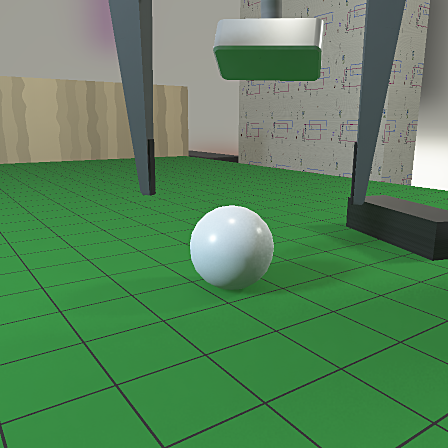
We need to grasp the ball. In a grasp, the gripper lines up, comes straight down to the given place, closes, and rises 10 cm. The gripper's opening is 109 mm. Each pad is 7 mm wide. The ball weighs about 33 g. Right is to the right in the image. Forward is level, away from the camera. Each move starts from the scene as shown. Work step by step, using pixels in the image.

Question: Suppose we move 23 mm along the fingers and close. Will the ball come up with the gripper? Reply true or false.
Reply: Open fingertips: [154, 233] and [347, 246]
Their height above the table: 29 mm
Way in: clear.
The fingers overlap it by 18 mm from their tips.
Width at the pads: 44 mm
Once gripped, the pads press on it about 10° from head-on.
Weight: about 33 g
Center of mass: [231, 247], 0 mm horizontally from the middle of where it's gripped
The pads can hold that.
Answer: true

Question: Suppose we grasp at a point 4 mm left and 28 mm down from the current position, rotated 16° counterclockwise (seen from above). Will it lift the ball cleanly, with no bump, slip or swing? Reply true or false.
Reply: Open fingertips: [140, 248] and [334, 247]
Their height above the table: 24 mm
Way in: clear.
The fingers overlap it by 24 mm from their tips.
Width at the pads: 47 mm
Once gripped, the pads press on it head-on.
Weight: about 33 g
Center of mass: [231, 247], 2 mm horizontally from the middle of where it's gripped
The pads can hold that.
Answer: true
